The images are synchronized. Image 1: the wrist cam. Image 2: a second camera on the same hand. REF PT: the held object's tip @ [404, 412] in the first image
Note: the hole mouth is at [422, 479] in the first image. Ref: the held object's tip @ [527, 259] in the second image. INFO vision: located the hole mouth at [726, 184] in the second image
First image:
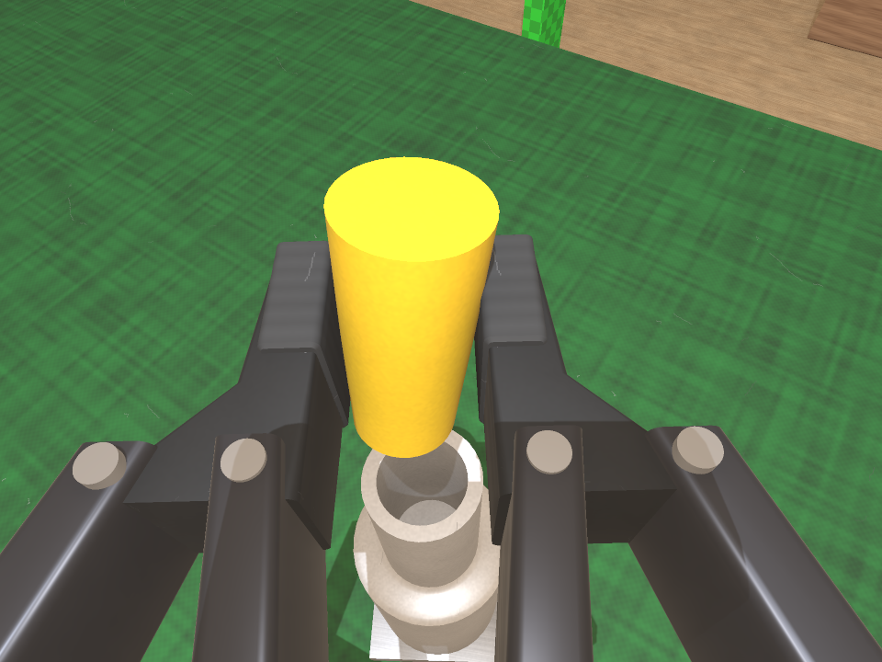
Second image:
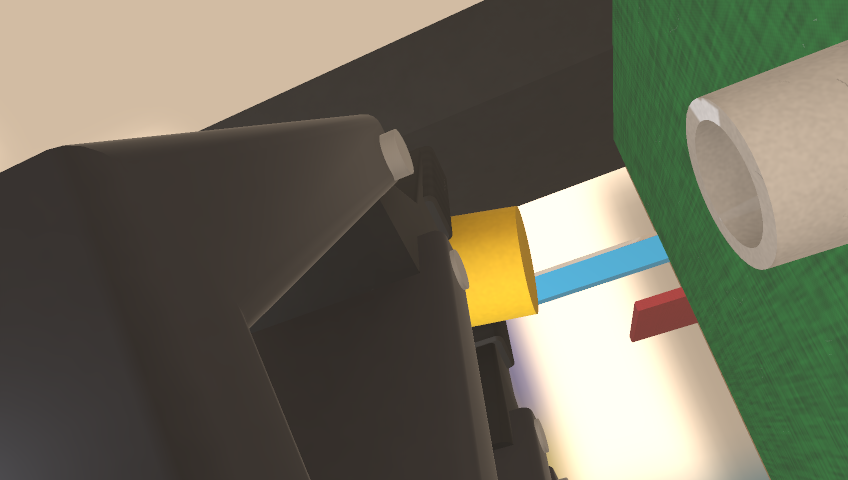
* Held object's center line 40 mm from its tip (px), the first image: [411, 219]
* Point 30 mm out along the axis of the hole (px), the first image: [412, 414]
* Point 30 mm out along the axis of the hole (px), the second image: [524, 254]
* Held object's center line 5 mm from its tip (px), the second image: [495, 265]
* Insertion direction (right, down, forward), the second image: [0.92, -0.34, -0.21]
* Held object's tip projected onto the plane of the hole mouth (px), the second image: [725, 190]
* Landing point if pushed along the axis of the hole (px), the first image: [415, 477]

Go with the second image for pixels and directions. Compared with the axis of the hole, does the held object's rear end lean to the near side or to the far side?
Far side

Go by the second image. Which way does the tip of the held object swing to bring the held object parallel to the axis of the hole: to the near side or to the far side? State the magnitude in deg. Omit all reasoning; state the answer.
Far side, 3°

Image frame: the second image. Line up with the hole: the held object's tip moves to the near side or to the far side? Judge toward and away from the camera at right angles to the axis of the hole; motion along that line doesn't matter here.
Near side

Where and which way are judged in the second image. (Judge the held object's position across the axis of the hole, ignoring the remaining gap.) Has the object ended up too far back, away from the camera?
Yes

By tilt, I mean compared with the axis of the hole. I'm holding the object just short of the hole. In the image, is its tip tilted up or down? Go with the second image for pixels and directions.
Down

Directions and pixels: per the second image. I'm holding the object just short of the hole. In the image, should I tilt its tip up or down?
Up

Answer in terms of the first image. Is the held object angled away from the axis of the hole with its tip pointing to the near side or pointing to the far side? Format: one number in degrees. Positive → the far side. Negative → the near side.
-7

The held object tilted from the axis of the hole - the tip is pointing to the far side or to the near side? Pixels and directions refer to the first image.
Near side
